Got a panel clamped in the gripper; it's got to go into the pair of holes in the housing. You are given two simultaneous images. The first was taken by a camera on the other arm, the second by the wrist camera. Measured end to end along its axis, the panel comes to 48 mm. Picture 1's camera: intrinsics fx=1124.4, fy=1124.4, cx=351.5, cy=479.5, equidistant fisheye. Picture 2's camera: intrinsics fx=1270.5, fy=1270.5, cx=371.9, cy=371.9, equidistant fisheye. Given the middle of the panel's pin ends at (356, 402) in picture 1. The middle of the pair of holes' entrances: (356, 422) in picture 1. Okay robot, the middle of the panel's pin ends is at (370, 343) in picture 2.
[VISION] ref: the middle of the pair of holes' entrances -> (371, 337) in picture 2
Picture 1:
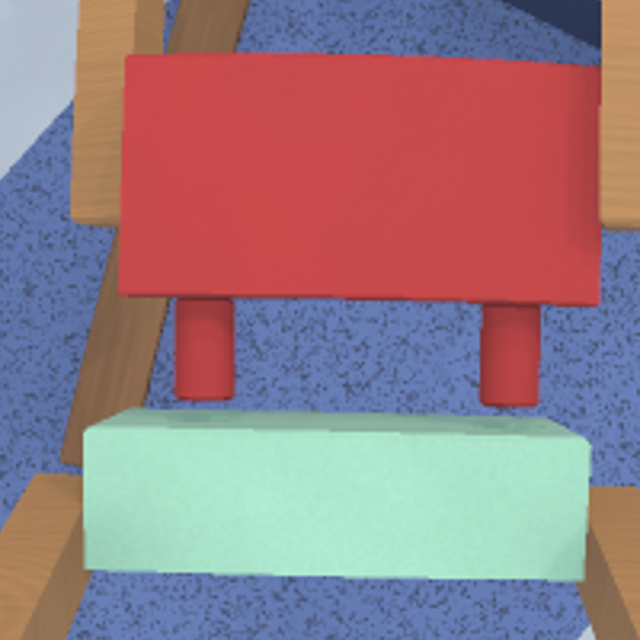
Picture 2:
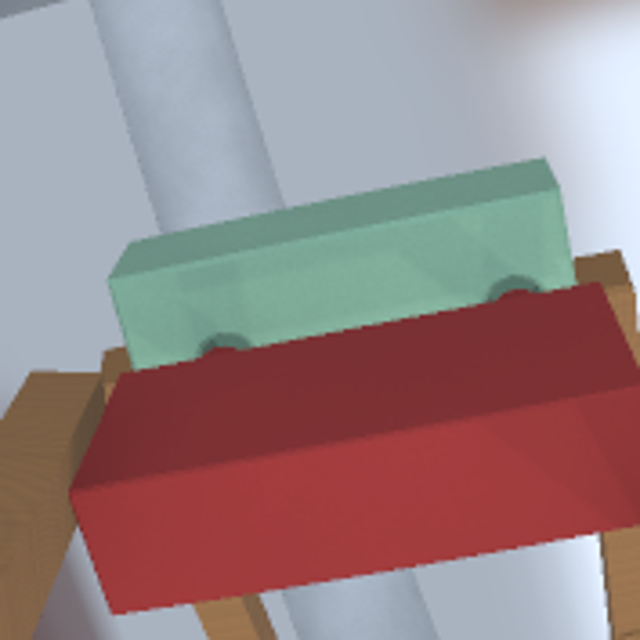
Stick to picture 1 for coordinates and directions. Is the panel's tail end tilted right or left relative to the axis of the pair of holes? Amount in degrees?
0 degrees
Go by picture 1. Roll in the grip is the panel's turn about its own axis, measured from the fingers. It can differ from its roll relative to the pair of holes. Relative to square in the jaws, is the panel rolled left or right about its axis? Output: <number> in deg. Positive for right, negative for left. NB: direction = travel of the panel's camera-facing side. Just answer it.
14
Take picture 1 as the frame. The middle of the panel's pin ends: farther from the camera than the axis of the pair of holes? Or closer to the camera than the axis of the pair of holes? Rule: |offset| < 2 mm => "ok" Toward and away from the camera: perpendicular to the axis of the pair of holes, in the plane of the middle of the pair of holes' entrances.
ok
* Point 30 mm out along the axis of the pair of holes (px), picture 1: (361, 211)
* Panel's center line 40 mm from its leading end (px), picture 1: (362, 122)
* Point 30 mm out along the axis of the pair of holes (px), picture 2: (368, 427)
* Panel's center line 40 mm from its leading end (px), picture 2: (366, 474)
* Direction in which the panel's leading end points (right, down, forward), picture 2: [0.01, -0.40, 0.92]
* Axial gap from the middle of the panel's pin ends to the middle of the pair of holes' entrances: 3 mm
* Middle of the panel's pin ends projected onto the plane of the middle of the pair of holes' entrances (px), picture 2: (371, 336)
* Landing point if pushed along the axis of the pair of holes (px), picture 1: (356, 422)
